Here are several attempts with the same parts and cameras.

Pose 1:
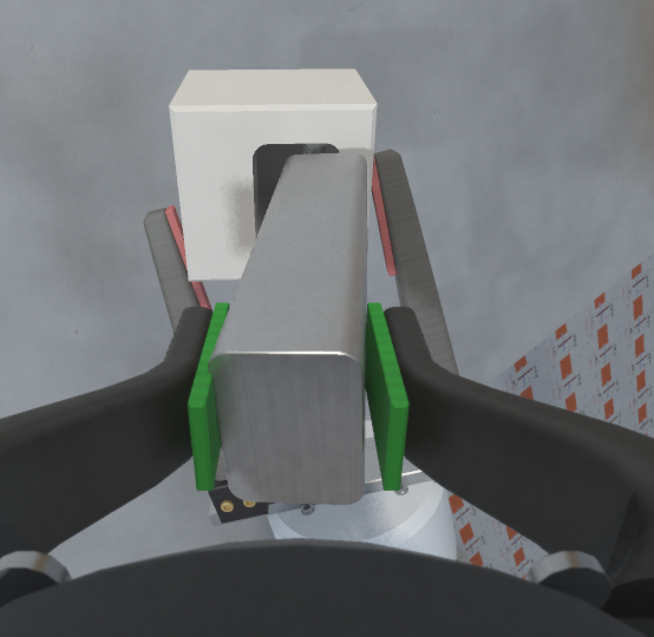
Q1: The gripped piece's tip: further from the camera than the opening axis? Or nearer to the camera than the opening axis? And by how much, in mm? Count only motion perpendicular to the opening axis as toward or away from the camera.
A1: Further, 1 mm
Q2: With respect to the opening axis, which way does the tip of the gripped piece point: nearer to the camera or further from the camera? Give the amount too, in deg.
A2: Further, 2°
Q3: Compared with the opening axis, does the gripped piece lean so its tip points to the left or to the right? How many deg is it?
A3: Right, 8°
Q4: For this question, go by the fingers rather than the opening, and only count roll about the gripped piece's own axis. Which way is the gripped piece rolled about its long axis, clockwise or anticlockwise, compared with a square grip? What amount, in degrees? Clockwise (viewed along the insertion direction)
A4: Anticlockwise, 4°
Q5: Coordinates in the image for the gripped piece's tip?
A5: (327, 207)
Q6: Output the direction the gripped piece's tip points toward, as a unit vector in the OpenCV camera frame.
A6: [0.10, -0.53, 0.84]

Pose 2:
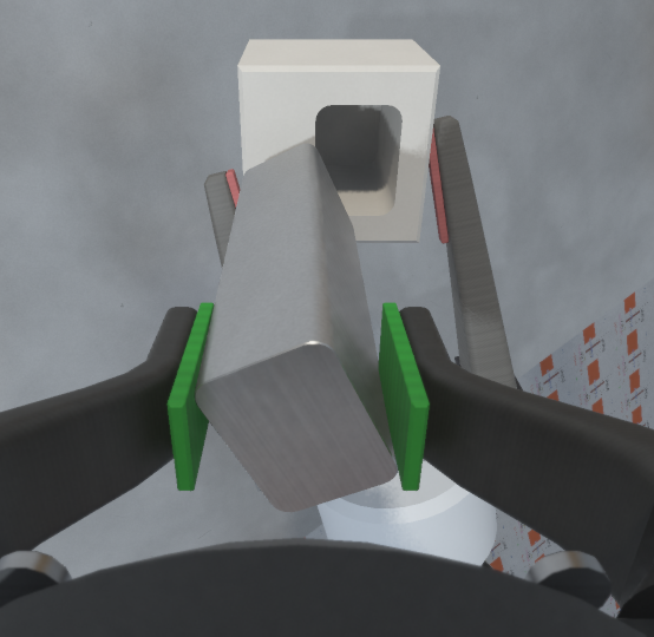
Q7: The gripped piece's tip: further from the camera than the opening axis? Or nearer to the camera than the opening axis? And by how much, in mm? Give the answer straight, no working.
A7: Further, 5 mm
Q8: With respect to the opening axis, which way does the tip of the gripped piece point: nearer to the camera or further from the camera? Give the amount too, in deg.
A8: 0°
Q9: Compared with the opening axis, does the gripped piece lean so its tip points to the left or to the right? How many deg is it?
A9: 0°
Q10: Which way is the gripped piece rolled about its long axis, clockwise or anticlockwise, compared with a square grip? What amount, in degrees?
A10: Anticlockwise, 26°
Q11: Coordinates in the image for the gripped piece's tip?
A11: (299, 205)
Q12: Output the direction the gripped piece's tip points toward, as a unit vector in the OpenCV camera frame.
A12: [0.00, -0.54, 0.84]

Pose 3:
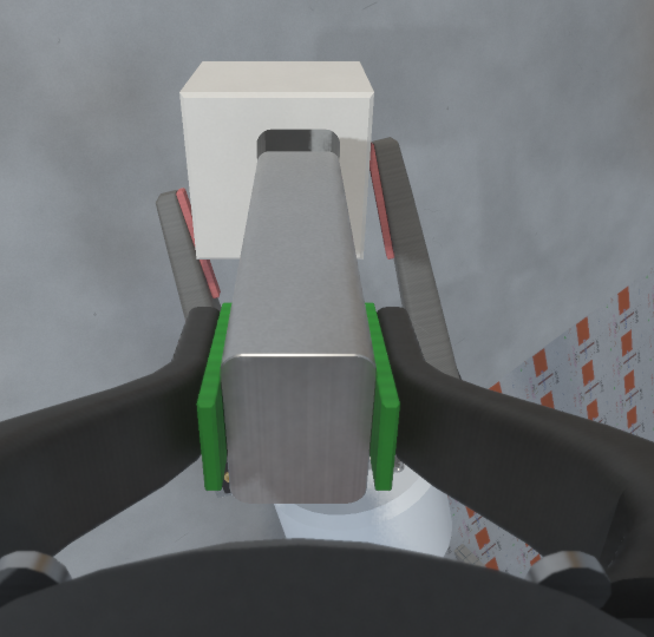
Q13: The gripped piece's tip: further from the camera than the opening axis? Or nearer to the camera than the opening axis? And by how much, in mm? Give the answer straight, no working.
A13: 0 mm
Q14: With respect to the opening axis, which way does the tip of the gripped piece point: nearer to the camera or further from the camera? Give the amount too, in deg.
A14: 0°
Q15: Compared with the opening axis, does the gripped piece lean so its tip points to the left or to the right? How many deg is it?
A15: 0°
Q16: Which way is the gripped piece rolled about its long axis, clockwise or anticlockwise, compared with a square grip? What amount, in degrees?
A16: 0°
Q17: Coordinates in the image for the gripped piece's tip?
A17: (298, 205)
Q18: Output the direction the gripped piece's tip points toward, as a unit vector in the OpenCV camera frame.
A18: [0.00, -0.54, 0.84]

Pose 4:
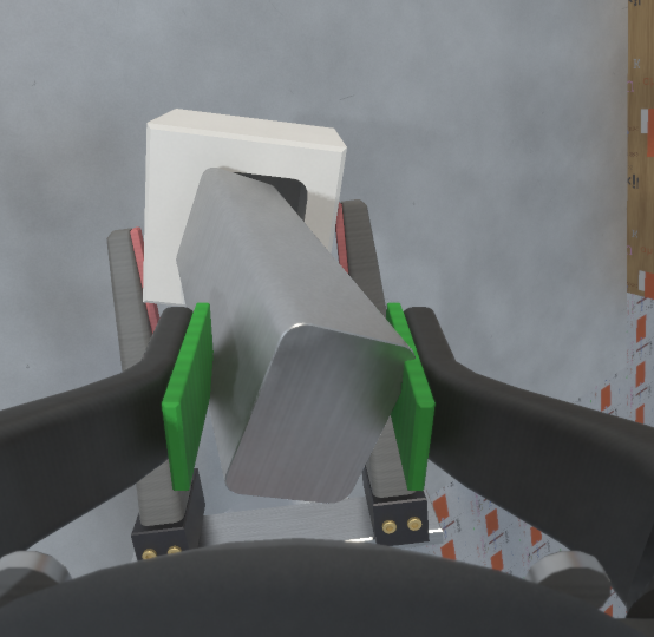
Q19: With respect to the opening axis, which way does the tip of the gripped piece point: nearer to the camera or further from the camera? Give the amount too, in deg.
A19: 0°
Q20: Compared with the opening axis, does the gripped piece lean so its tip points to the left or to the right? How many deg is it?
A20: Left, 14°
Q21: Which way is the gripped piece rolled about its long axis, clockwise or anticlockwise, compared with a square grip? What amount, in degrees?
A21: Clockwise, 21°
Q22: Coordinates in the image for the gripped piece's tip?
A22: (226, 227)
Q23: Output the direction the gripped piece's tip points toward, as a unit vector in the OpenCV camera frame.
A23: [-0.26, -0.44, 0.86]

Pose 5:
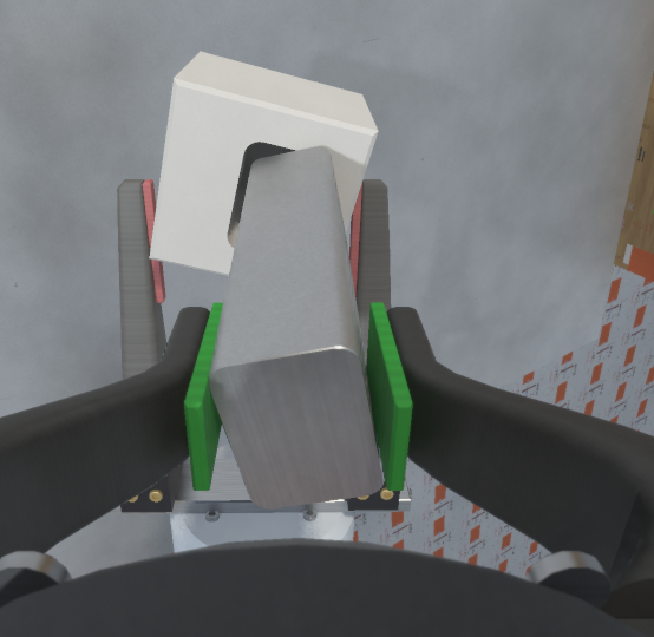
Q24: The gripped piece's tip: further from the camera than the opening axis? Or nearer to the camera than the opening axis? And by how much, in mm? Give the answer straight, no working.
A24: Nearer, 1 mm
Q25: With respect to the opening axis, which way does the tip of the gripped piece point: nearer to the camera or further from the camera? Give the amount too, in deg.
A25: Nearer, 1°
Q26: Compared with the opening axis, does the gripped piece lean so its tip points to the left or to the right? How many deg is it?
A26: 0°
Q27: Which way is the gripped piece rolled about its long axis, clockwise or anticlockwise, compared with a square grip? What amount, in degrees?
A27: Anticlockwise, 12°
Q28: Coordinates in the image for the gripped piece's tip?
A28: (299, 205)
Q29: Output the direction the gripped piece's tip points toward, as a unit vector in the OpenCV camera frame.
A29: [0.00, -0.54, 0.84]

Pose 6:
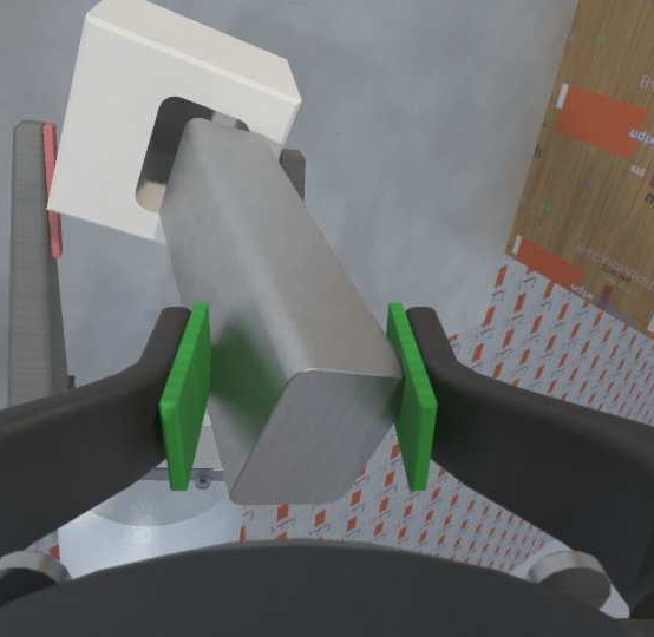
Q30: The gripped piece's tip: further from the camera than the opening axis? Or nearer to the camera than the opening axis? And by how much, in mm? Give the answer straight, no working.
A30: Further, 1 mm
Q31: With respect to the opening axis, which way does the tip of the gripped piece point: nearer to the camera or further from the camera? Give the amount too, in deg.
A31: Nearer, 3°
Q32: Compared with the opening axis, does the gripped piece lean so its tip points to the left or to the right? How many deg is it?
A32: Left, 12°
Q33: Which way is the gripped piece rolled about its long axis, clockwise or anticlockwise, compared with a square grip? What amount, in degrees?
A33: Clockwise, 23°
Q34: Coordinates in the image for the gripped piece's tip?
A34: (211, 179)
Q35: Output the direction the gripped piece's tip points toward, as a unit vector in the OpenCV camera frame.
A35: [-0.29, -0.62, 0.73]

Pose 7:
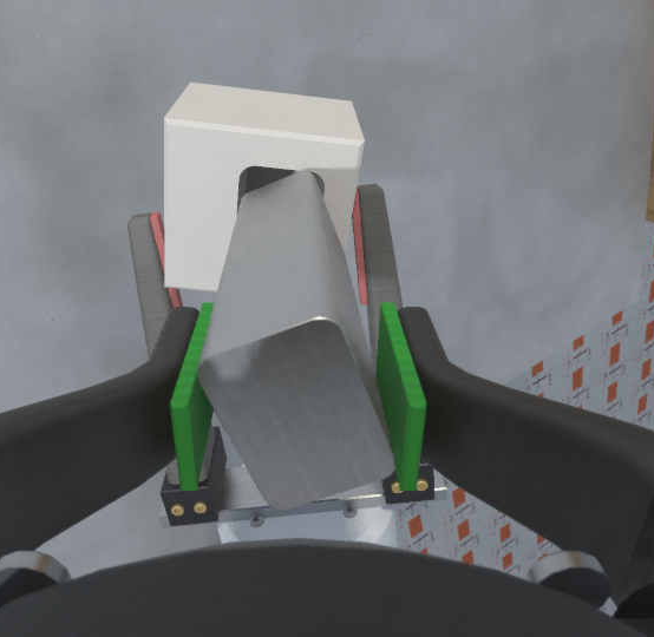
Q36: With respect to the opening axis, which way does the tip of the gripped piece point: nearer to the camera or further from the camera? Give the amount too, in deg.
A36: Further, 6°
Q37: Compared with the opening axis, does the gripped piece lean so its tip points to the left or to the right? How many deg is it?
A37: Left, 1°
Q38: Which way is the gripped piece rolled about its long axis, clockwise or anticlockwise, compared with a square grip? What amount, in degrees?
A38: Anticlockwise, 22°
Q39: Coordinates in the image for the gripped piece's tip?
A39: (294, 231)
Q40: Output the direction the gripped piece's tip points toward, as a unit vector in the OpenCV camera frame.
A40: [-0.02, -0.43, 0.90]

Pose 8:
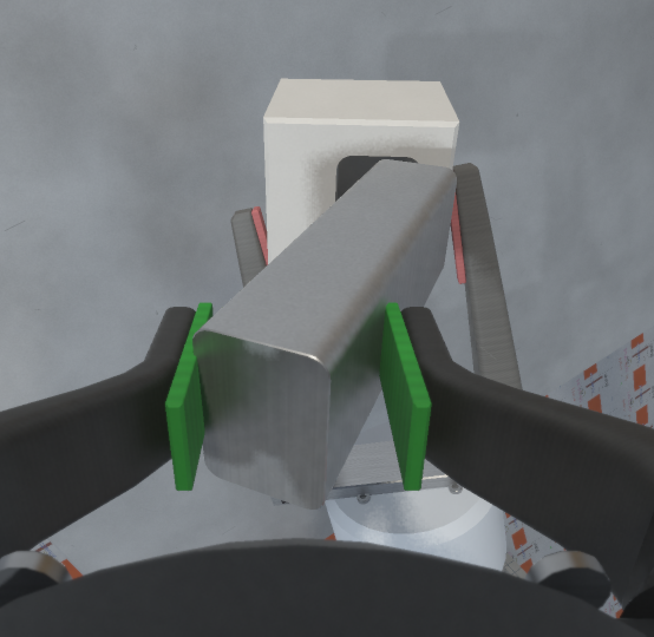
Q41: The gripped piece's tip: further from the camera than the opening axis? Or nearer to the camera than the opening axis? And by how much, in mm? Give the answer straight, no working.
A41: Nearer, 3 mm
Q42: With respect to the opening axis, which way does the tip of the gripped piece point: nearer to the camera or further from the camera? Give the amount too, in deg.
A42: Further, 6°
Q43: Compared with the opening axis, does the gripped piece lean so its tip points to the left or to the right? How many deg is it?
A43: Right, 18°
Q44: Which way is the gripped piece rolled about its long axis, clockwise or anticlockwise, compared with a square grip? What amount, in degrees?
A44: Clockwise, 1°
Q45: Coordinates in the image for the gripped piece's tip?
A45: (409, 218)
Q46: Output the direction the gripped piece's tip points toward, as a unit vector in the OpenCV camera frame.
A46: [0.40, -0.47, 0.79]
